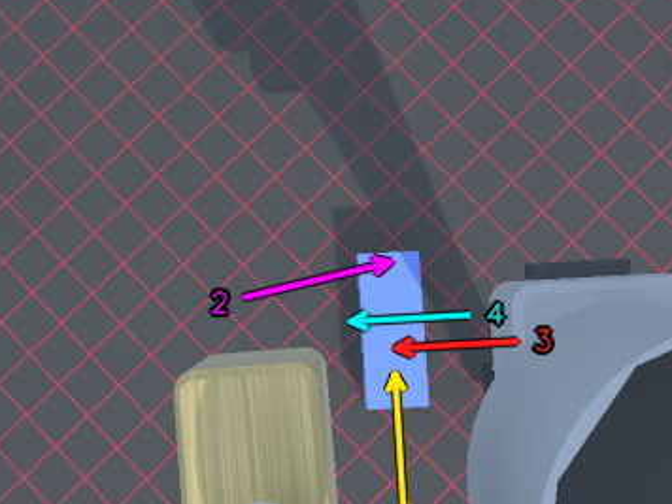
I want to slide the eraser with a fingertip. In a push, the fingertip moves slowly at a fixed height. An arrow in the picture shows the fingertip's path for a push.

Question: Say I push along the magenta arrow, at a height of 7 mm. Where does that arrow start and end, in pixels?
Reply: From [245, 297] to [390, 262]

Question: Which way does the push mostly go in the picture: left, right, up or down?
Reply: right

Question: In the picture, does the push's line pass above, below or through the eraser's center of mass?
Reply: Above it

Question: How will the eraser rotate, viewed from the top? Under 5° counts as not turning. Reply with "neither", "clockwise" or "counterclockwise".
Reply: clockwise
